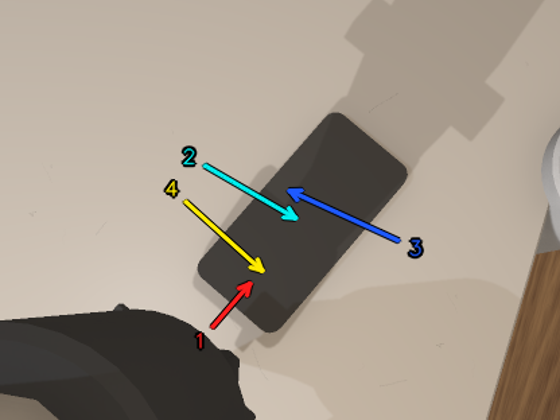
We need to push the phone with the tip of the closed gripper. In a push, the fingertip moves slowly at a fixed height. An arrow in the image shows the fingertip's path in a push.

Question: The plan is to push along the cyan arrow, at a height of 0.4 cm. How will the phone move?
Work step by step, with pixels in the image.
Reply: The push goes from (205, 165) to (295, 218).
In the image, it goes mostly right.
The center of mass is at (303, 221).
The push's line passes through the center of mass.
Pushing right, through the center of mass, slides it with almost no turn.
Answer: It slides along with almost no turn.
